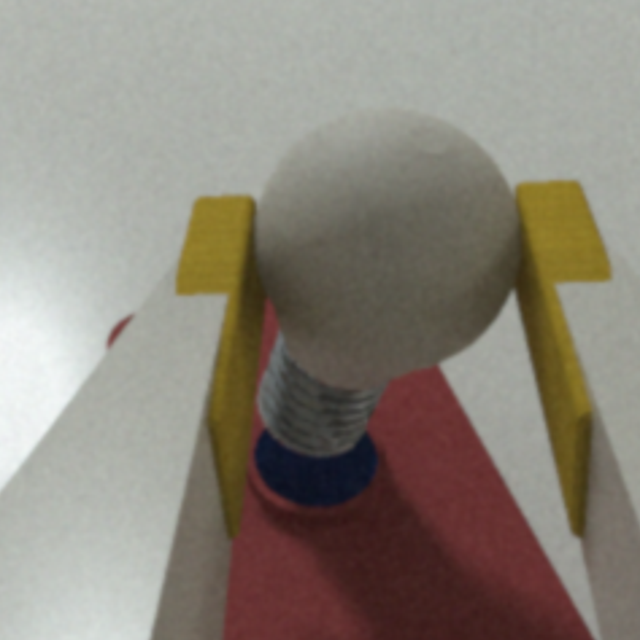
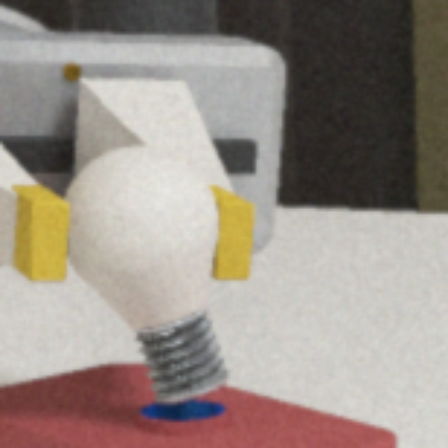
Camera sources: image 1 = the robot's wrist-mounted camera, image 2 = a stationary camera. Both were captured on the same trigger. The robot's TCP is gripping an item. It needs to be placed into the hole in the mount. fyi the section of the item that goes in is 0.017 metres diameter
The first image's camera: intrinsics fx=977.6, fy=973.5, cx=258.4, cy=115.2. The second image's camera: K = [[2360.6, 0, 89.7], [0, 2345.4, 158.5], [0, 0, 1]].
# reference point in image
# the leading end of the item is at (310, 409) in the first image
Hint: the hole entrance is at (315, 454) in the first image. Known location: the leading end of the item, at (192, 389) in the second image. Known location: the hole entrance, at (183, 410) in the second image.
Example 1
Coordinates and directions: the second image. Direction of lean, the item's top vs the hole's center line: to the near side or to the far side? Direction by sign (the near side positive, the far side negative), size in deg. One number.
-1
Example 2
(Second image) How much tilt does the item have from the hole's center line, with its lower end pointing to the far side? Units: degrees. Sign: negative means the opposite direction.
-1
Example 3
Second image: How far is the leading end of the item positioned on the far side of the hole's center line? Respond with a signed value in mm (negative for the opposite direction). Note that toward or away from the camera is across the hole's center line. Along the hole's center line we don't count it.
-3.3
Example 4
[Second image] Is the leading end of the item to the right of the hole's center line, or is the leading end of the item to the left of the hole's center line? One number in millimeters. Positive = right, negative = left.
2.2
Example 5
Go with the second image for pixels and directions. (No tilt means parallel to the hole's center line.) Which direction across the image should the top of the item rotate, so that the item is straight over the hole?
Right
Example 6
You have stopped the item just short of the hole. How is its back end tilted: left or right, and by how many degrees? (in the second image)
Left, 15°
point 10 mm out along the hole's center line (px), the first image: (316, 407)
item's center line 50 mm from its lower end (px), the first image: (418, 161)
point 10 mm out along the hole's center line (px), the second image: (181, 364)
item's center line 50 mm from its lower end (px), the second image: (120, 166)
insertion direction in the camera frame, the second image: [0.04, 0.99, 0.15]
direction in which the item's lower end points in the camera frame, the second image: [0.31, 0.94, 0.12]
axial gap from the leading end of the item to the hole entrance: 5.2 mm
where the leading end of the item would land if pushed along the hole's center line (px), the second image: (193, 413)
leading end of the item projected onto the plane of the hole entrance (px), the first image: (310, 434)
